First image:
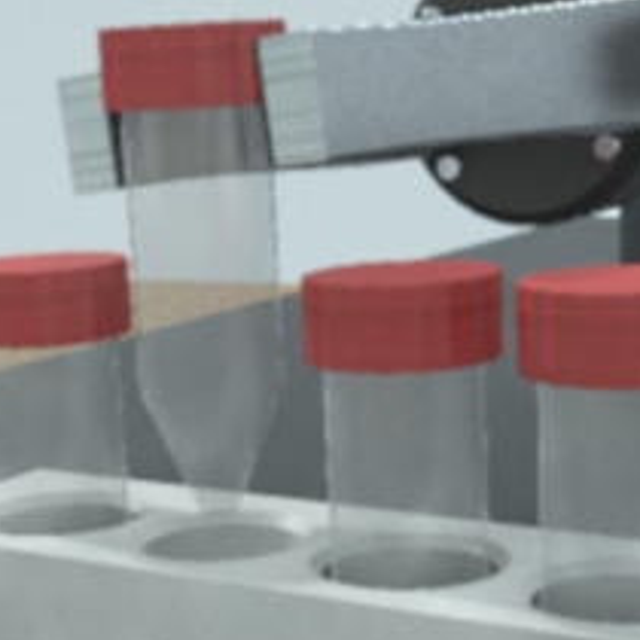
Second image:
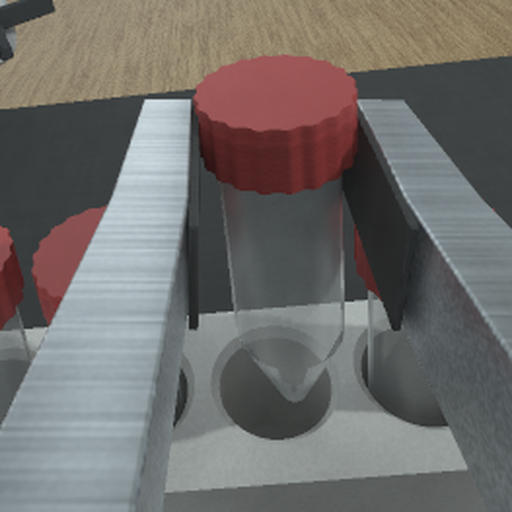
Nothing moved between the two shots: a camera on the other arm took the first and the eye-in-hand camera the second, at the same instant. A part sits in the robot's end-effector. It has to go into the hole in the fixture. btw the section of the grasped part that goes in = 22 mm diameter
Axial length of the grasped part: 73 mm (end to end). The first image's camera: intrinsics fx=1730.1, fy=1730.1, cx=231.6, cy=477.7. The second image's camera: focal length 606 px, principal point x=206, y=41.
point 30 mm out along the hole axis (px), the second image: x=265, y=275
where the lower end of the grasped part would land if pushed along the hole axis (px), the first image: x=219, y=524
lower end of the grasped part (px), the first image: x=219, y=511
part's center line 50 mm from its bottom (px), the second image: x=281, y=200
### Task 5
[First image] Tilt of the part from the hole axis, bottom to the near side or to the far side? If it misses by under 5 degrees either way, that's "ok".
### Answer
ok
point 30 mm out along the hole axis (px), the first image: x=212, y=339
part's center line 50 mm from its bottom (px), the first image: x=200, y=186
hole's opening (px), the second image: x=274, y=378
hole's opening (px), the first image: x=223, y=534
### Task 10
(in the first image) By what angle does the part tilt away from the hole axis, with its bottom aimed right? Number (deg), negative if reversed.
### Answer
0
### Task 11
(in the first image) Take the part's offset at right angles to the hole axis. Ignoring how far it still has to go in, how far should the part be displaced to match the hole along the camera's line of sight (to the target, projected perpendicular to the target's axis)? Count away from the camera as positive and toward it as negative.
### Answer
-6.0 mm
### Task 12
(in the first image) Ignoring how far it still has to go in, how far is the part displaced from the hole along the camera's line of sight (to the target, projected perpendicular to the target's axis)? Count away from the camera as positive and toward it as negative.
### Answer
+6.0 mm
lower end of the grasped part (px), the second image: x=294, y=389
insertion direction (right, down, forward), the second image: [0.10, 0.92, 0.38]
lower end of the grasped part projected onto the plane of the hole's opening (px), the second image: x=294, y=396
